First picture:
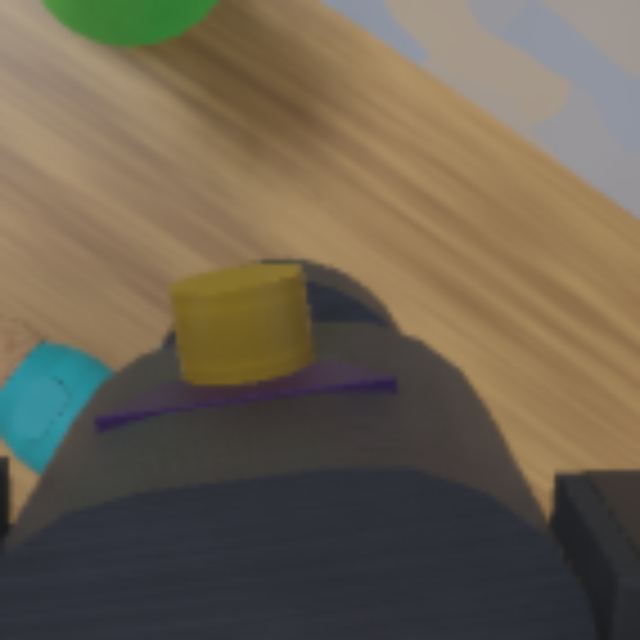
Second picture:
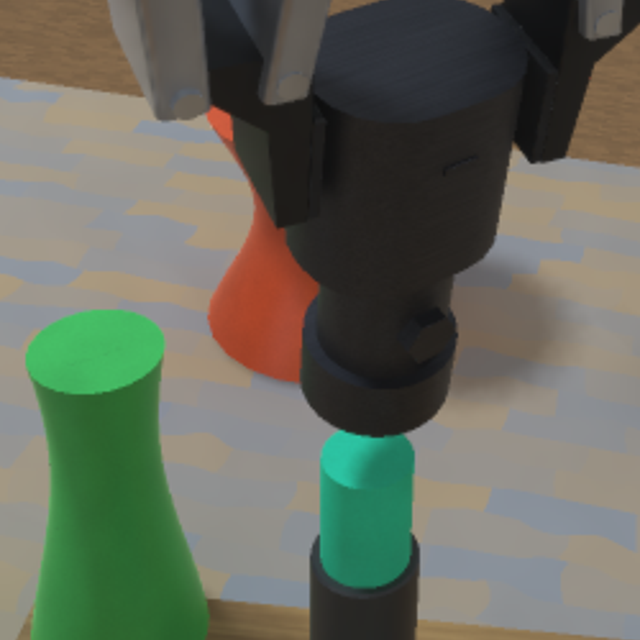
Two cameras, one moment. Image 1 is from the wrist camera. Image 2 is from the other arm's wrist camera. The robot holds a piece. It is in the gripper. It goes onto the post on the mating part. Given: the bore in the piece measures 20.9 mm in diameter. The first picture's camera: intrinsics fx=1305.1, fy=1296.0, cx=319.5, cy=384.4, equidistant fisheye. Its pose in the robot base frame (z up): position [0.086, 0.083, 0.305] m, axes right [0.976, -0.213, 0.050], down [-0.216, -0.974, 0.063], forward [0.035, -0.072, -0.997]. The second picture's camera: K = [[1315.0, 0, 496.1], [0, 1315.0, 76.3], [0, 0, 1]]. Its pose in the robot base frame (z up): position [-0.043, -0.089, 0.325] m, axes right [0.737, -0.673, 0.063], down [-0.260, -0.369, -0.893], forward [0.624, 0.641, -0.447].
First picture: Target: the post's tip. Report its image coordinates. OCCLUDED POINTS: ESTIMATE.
[272, 373]
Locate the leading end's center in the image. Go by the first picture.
[284, 383]
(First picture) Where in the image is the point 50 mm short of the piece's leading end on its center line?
[280, 539]
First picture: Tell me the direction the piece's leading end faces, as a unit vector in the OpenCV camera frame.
[-0.02, -0.25, 0.97]
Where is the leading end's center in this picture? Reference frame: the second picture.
[375, 376]
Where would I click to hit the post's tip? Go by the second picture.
[367, 455]
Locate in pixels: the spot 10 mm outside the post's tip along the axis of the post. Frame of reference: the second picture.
[368, 417]
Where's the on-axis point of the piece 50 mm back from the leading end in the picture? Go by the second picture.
[396, 191]
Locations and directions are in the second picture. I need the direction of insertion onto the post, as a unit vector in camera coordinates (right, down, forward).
[-0.06, 0.89, 0.45]
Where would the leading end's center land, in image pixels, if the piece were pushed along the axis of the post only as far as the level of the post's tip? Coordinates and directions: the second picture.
[373, 453]
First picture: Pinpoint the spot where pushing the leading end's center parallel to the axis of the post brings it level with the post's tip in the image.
[280, 374]
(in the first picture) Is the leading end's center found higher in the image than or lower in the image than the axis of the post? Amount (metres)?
0.000 m
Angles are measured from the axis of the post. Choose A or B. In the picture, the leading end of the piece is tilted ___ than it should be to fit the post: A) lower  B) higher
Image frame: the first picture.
B
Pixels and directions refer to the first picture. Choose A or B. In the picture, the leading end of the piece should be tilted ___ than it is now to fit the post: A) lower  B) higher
A
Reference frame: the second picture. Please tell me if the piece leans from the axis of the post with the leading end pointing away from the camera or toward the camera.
Away
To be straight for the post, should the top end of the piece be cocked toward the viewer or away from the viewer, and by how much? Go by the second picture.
Away from the viewer, 10.6°
